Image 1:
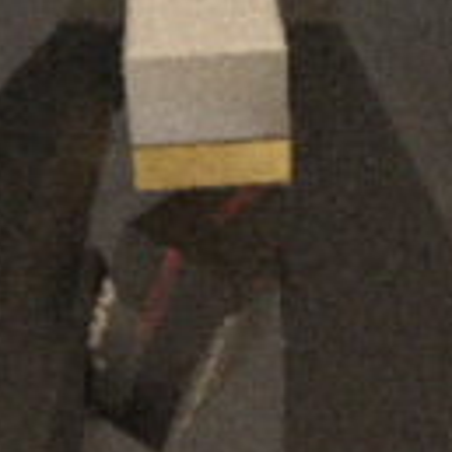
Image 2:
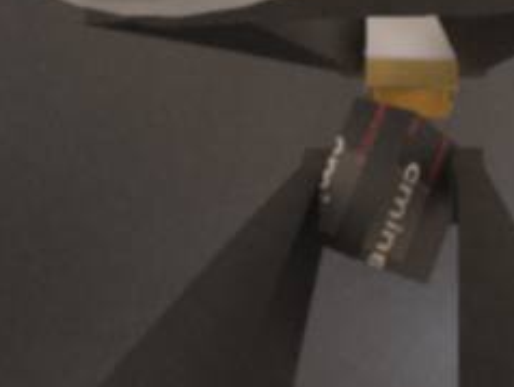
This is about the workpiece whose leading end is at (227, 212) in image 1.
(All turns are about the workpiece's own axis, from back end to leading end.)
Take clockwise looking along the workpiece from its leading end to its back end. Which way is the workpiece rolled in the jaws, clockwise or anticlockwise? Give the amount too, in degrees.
Clockwise, 26 deg
